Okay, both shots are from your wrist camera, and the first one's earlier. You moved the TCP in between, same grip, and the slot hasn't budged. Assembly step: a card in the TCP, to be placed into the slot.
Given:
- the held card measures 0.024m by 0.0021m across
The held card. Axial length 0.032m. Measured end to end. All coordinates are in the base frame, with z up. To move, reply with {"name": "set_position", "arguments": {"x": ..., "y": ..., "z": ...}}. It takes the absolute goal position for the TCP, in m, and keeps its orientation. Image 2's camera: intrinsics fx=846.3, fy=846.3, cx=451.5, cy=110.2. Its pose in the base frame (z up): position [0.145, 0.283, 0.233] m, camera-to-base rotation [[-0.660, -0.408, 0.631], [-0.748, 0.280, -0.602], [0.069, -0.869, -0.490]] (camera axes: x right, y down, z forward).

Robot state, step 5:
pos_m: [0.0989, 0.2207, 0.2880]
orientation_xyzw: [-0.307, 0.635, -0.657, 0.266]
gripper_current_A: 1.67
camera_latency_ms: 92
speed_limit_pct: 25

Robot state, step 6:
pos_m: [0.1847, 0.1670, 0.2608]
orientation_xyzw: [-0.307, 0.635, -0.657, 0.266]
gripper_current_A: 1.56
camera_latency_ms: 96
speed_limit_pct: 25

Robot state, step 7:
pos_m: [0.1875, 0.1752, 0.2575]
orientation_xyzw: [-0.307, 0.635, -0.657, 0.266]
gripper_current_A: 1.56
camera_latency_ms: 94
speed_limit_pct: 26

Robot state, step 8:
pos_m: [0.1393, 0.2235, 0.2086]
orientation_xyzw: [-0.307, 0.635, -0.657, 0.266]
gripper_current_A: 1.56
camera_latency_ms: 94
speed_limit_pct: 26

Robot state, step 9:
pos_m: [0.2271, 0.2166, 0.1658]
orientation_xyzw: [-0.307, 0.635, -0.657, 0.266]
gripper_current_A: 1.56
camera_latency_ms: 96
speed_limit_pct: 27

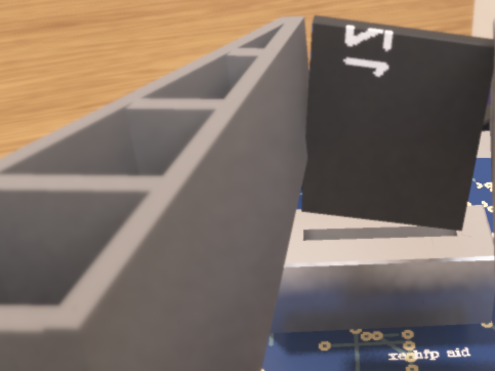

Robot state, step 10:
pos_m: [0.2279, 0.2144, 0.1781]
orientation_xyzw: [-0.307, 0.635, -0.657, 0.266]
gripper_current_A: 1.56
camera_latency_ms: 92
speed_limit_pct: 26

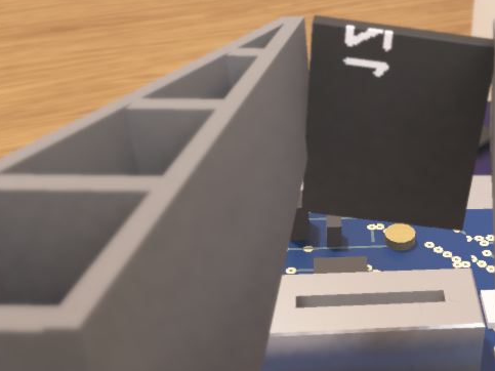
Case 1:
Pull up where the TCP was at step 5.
[0.0989, 0.2207, 0.2880]
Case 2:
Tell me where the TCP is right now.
[0.2279, 0.2144, 0.1781]
